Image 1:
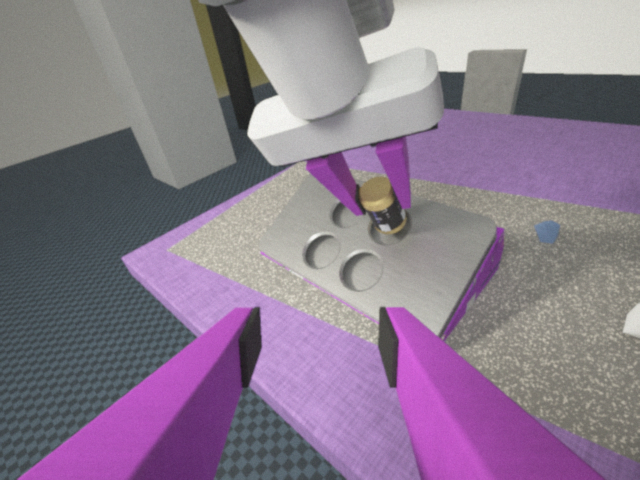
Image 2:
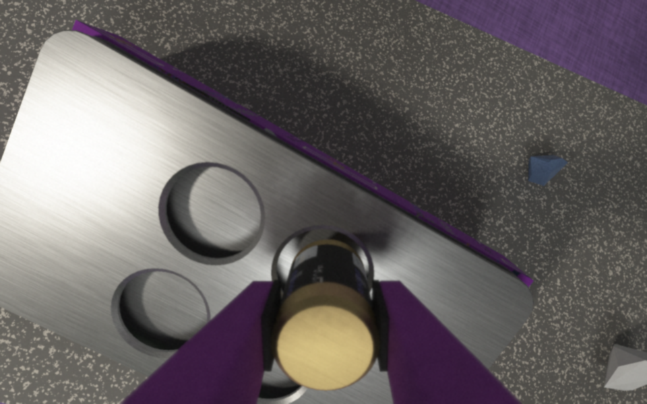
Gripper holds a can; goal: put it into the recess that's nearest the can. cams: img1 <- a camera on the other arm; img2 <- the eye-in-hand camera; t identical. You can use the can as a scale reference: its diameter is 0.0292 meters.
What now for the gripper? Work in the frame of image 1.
It's lined up and straight, so push it straight in.
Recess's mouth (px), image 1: (389, 225)
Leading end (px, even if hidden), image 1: (390, 221)
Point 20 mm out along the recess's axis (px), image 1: (383, 213)
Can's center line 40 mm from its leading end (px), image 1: (378, 195)
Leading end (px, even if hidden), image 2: (327, 273)
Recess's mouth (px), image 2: (322, 274)
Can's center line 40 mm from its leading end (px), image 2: (325, 331)
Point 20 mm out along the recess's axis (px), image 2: (321, 298)
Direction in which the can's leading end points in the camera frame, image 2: [0.02, -0.24, 0.97]
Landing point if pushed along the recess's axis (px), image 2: (327, 269)
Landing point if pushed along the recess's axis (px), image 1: (391, 223)
